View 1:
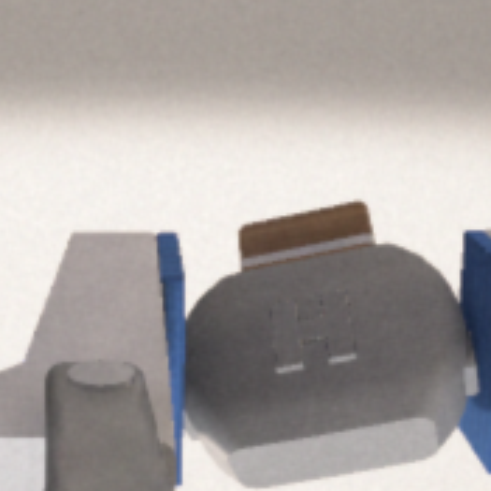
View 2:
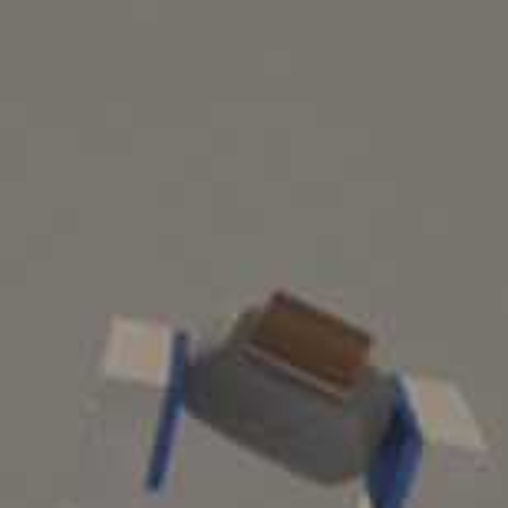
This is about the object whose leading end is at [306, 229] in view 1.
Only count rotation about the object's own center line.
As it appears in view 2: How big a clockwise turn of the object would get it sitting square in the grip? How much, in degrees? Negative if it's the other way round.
-18
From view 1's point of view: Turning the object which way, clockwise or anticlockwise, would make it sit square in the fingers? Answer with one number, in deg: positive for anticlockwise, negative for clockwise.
-18
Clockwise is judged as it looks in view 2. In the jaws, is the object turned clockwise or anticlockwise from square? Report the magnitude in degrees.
18° clockwise
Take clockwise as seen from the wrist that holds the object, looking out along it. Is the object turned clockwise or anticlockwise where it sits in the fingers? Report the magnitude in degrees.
18° anticlockwise
